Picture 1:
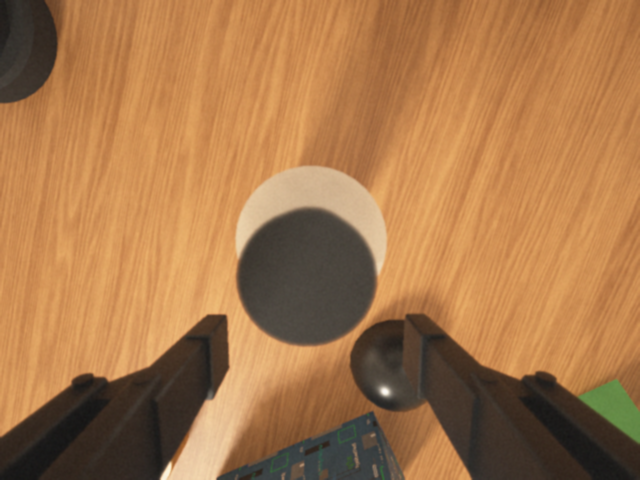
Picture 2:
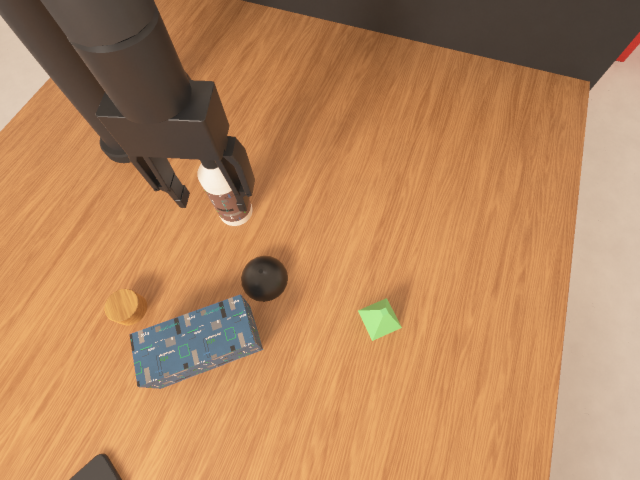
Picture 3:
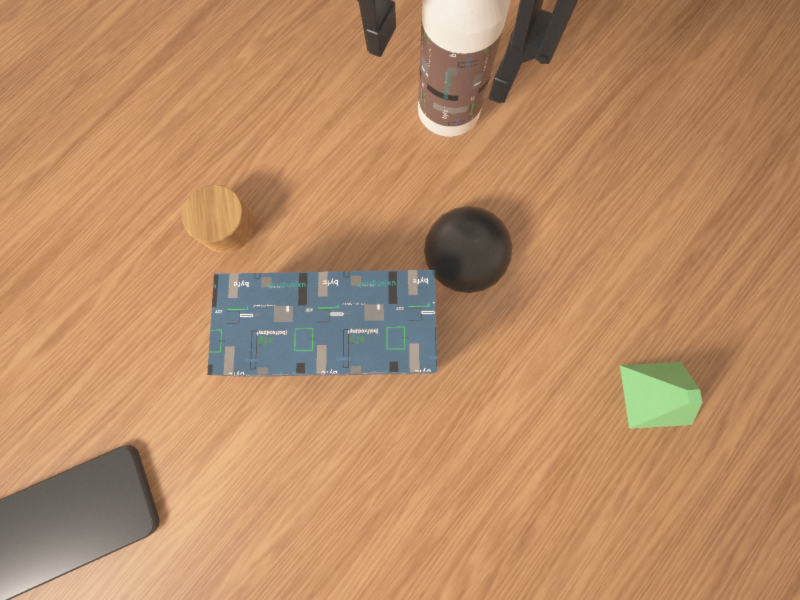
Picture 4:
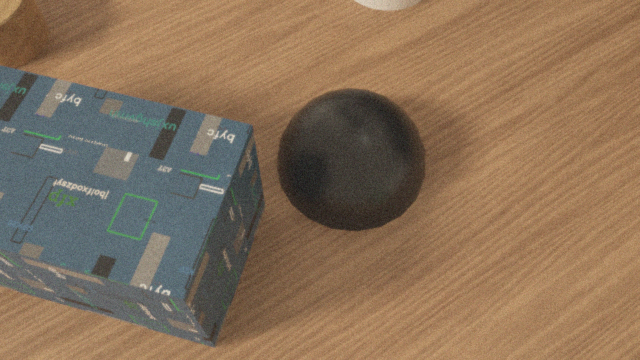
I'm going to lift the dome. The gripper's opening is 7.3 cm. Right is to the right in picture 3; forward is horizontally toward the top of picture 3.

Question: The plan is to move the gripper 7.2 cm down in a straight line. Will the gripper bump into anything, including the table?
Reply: Yes
